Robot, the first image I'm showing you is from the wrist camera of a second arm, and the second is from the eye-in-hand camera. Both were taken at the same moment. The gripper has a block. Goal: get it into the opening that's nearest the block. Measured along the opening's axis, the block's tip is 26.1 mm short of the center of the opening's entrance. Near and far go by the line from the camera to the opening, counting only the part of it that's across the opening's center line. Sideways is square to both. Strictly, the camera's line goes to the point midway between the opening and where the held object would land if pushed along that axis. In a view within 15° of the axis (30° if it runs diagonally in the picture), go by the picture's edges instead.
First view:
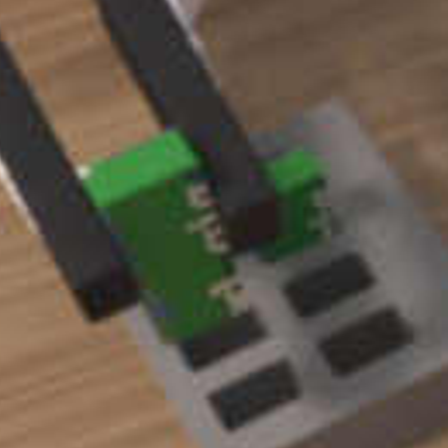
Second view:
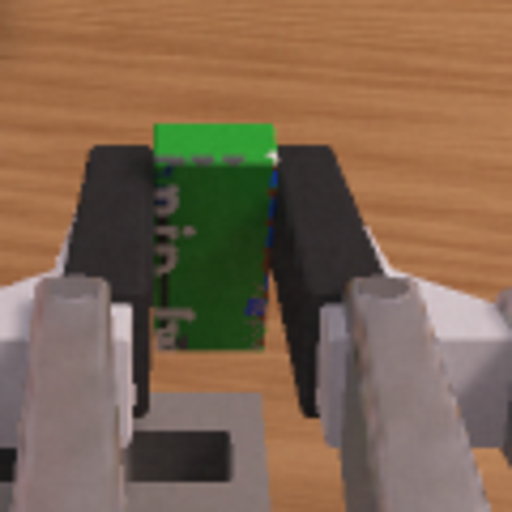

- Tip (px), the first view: (198, 311)
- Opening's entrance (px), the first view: (257, 394)
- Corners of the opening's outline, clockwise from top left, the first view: (204, 395), (287, 354), (311, 392), (227, 434)
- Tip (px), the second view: (208, 331)
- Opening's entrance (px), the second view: (178, 455)
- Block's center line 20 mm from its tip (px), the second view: (212, 218)
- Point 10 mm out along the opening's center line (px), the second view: (178, 411)
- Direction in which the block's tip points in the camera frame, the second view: [0.00, 0.81, 0.59]
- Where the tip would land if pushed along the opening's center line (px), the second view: (205, 454)
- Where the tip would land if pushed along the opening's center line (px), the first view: (237, 405)
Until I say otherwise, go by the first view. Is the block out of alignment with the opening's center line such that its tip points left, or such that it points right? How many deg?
0°
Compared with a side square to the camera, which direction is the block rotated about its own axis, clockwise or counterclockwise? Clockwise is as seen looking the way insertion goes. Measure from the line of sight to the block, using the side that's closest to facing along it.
Counterclockwise
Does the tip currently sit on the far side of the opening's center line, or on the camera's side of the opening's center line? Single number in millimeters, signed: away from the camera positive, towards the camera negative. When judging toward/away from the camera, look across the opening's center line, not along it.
-0.8
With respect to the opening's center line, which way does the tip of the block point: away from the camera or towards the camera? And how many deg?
1° away
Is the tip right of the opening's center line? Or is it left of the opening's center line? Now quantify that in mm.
3.9 mm left
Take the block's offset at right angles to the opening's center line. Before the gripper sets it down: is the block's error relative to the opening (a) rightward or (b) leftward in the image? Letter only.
b
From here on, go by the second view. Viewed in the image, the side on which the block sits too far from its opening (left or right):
Right
